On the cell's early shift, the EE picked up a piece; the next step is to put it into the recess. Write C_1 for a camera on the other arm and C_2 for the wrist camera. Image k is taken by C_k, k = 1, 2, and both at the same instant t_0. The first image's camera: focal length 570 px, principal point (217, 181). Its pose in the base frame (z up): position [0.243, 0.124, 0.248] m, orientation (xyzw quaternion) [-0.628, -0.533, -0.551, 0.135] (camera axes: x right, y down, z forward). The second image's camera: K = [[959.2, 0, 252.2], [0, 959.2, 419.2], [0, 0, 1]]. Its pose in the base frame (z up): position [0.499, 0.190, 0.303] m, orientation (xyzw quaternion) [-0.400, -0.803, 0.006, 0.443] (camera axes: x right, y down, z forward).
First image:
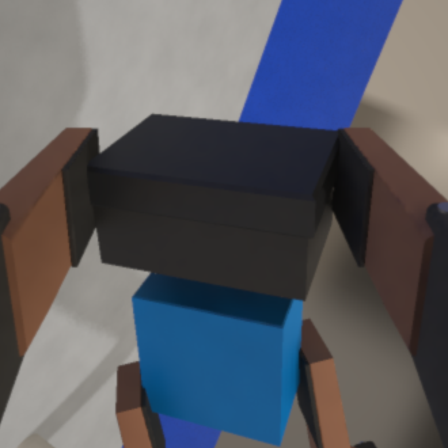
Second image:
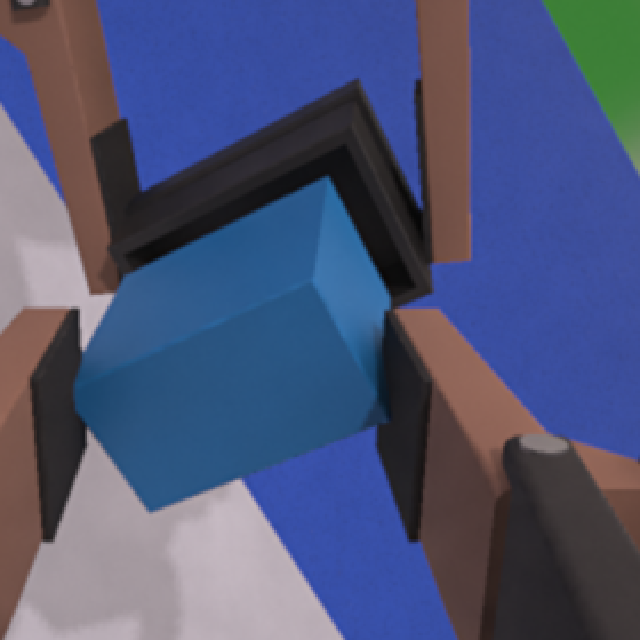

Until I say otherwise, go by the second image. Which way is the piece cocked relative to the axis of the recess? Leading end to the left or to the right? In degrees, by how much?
0°
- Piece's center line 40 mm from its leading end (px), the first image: (223, 387)
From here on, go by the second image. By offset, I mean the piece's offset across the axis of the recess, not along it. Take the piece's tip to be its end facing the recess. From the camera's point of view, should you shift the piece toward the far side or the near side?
The far side
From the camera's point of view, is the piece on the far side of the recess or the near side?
The near side
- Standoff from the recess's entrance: 11.7 mm
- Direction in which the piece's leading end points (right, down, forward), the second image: [0.11, -0.53, 0.84]
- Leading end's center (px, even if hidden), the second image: (256, 285)
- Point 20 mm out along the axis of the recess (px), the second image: (258, 315)
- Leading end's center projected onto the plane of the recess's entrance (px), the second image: (262, 260)
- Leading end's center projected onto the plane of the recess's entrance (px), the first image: (218, 248)
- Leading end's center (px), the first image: (219, 283)
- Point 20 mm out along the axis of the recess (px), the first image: (224, 301)
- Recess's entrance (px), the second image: (268, 271)
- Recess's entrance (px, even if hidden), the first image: (221, 243)
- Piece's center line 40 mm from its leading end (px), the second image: (227, 393)
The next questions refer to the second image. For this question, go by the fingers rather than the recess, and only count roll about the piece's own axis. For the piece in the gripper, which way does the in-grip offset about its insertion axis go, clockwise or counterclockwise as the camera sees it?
counterclockwise
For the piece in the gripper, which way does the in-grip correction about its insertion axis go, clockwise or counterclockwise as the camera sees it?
clockwise
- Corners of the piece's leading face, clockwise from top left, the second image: (128, 276), (327, 178), (386, 294), (194, 378)
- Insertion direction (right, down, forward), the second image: [0.11, -0.53, 0.84]
